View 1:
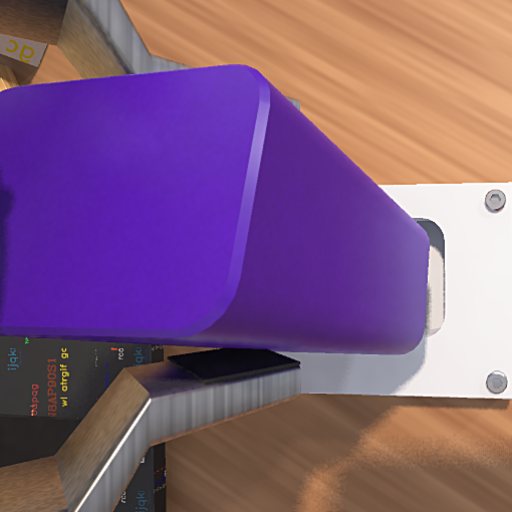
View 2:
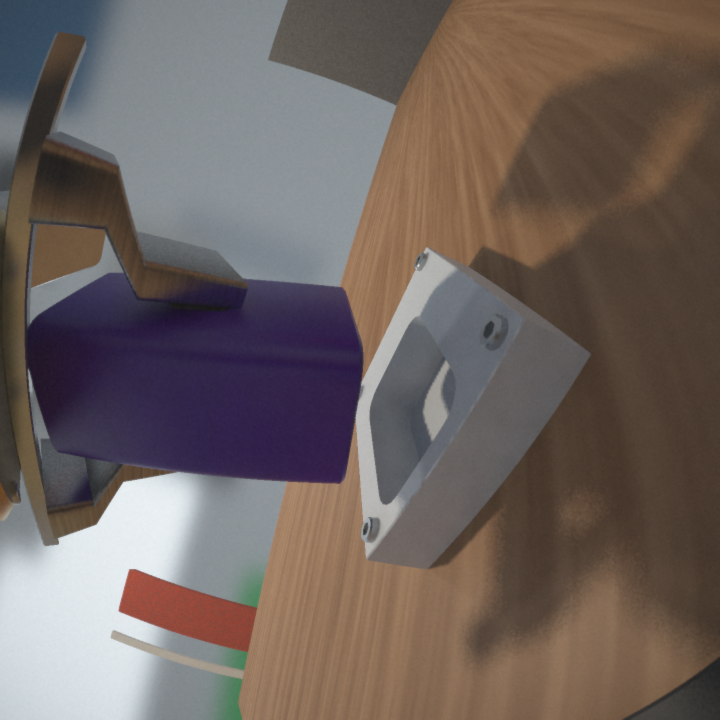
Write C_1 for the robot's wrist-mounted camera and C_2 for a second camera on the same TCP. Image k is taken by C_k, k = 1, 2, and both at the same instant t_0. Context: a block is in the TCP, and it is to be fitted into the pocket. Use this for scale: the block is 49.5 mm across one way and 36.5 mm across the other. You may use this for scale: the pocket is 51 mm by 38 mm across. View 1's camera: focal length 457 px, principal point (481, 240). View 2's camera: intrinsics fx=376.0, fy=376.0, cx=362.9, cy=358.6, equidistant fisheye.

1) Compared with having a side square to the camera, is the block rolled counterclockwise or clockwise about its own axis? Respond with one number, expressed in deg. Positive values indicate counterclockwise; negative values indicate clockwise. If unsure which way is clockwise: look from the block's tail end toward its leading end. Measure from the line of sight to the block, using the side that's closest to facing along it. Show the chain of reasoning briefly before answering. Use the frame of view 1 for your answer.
Across its leading end, its midline runs from (336, 350) to (350, 227)
Square to the camera, that would run from (319, 346) to (367, 230)
So it's rolled about 18° counterclockwise
Answer: 18

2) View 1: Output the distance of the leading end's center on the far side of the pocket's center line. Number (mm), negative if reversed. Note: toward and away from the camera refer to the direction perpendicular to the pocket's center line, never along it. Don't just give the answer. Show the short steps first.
View 1: leading end at (343, 286), pocket at (366, 277)
View 2: leading end at (343, 375), pocket at (402, 400)
Let g be the gap along the axis, d the offset away from view 1's camera, and s the offset downward in view 1
s ≈ 1.3 mm
In view 1 it looks 6.5 mm out along the axis: 0.35 g + 0.94 d - 0.01 s = 6.5
In view 2 it looks 16.3 mm out along the axis: 0.94 g - 0.33 d - 0.09 s = 16.3
Solving: g = 17.6 mm, d = 0.4 mm
Answer: 0.4

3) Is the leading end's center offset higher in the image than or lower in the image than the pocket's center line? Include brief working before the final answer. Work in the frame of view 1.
Leading end at (343, 286), pocket at (366, 277)
Gap along the axis ≈ 17.7 mm
Pushed straight in, it lands at (366, 282)
Its miss has a component of 4.0 px down in the image
Scale that way ≈ 3.12 px/mm
Offset = 4.0 / 3.12 = 1.3 mm
Answer: Lower

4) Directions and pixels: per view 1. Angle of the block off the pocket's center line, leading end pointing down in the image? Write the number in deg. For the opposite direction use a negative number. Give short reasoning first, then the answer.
Leading end at (343, 286)
50 mm back along its center line: (212, 239)
If it were straight, that would be at (226, 312)
The difference has a component of 75.2 px up in the image
At about 5.68 px/mm, that's 75.2 / 5.68 = 13.2 mm
Its tail end leans asin(13.2 / 50) = 15° that way, so its leading end points down in the image
Answer: 15

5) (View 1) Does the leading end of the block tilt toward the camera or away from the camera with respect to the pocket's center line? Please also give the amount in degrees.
2 degrees toward

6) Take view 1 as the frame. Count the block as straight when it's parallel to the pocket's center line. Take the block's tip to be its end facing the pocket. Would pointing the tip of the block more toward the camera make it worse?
Yes
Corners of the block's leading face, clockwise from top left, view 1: (276, 229), (428, 225), (420, 352), (258, 348)
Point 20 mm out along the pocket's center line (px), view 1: (340, 282)
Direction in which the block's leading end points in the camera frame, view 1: [0.18, 0.26, 0.95]
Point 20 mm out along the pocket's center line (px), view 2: (332, 376)
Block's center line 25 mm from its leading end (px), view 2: (245, 368)
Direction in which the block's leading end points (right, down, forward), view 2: [0.98, 0.08, 0.18]
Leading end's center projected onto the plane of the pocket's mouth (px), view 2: (404, 396)
